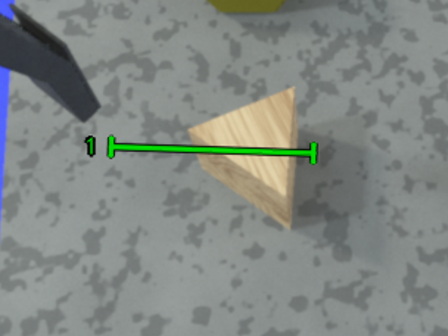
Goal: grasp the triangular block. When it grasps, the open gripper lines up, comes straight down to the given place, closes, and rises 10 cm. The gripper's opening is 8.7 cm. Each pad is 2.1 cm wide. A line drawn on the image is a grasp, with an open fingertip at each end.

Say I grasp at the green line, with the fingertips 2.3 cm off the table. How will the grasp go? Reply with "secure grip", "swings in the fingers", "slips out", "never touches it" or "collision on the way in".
secure grip
